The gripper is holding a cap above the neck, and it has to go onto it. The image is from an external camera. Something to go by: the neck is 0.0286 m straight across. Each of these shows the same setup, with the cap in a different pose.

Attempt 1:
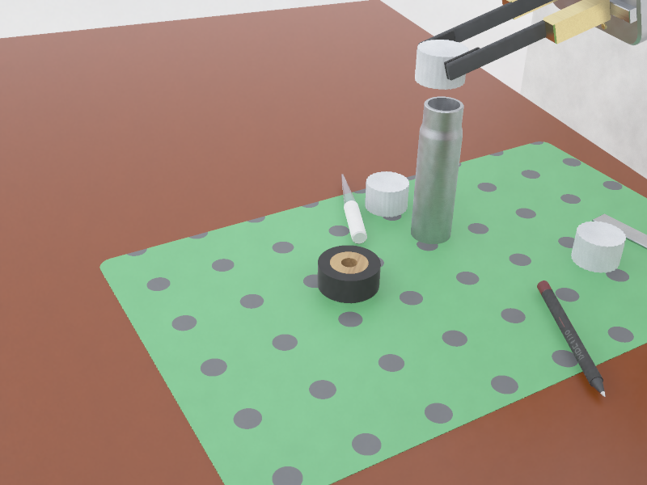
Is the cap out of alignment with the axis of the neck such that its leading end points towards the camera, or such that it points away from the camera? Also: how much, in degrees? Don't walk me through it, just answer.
0.0°
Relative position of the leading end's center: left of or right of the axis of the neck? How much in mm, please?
left, 4.7 mm
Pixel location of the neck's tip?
[444, 104]

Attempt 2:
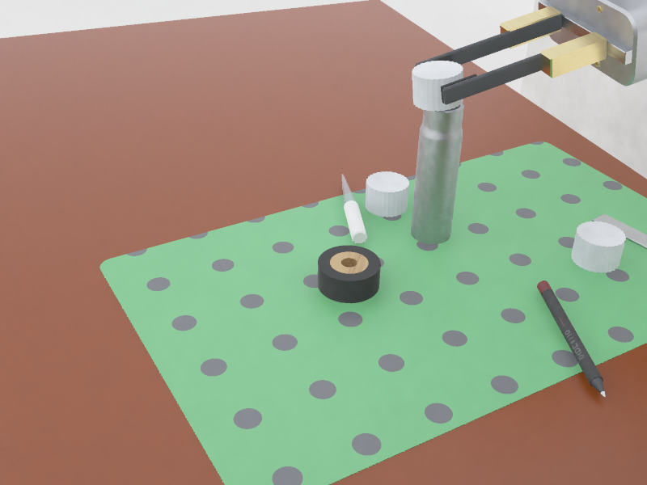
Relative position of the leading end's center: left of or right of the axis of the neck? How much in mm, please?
left, 4.3 mm
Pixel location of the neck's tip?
[444, 104]

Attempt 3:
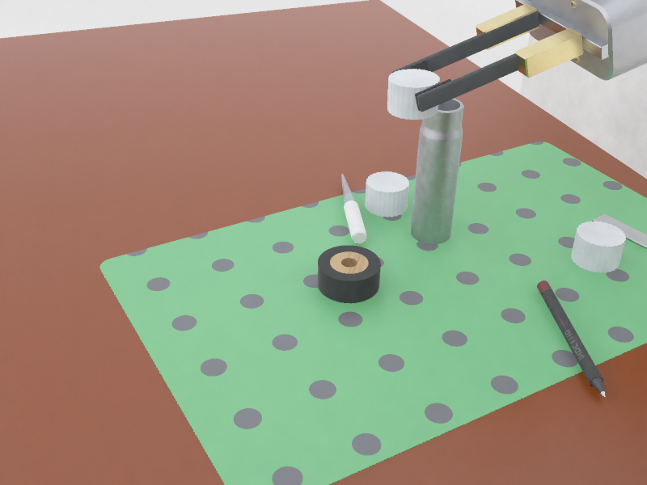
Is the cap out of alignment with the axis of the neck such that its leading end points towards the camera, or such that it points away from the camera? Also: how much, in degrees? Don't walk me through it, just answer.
towards, 0.2°
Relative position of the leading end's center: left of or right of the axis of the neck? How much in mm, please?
left, 22.0 mm
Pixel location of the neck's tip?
[444, 104]

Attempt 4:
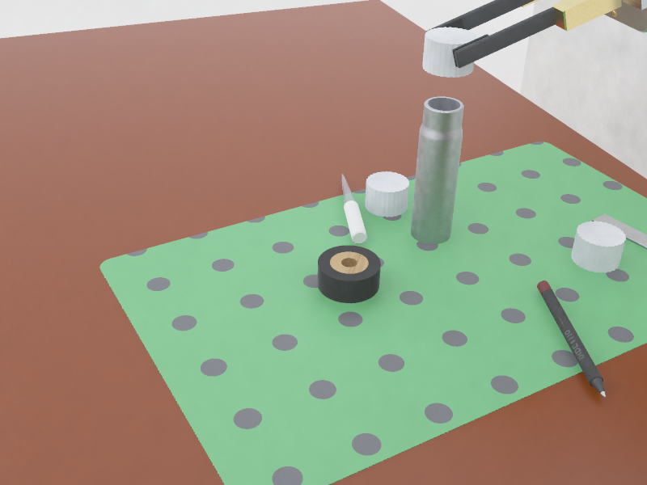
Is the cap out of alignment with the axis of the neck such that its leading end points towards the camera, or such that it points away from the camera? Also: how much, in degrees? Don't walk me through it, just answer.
0.0°
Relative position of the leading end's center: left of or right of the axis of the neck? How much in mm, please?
0.0 mm
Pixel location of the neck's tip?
[444, 104]

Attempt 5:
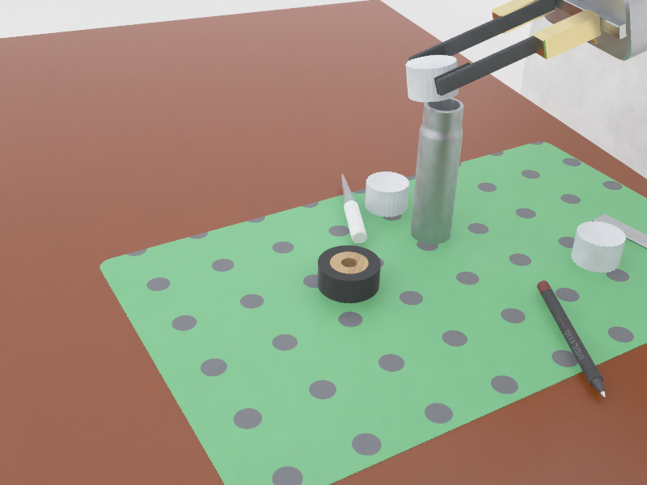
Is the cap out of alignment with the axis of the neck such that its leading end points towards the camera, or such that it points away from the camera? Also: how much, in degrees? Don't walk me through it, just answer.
towards, 5.0°
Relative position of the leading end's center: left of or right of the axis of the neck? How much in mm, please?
left, 8.4 mm
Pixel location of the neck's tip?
[444, 104]

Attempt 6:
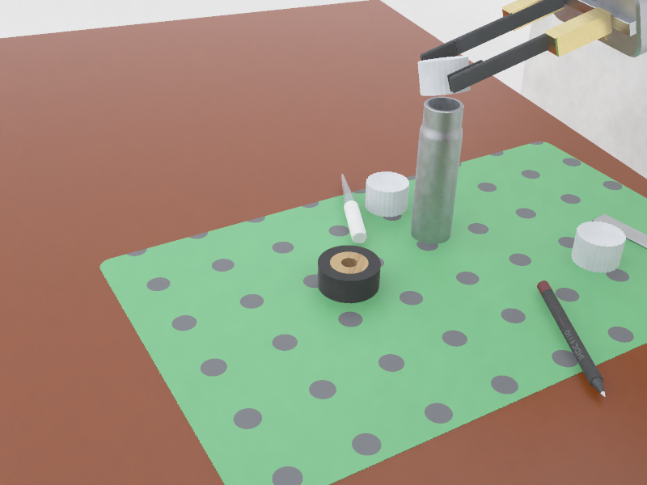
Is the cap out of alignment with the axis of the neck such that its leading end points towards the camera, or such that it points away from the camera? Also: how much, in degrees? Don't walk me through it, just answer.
towards, 16.3°
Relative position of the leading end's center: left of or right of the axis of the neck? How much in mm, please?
right, 0.1 mm
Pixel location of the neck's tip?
[444, 104]

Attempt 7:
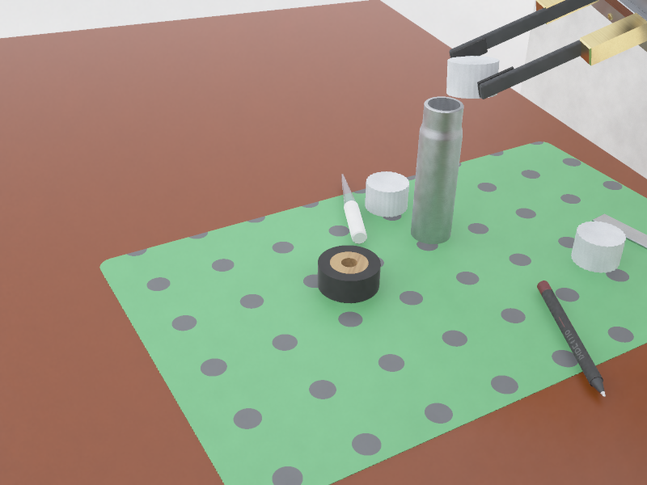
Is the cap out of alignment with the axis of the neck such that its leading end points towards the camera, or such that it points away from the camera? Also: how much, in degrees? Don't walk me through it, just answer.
towards, 10.4°
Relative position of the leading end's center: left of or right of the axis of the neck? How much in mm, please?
right, 18.7 mm
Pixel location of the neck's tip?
[444, 104]
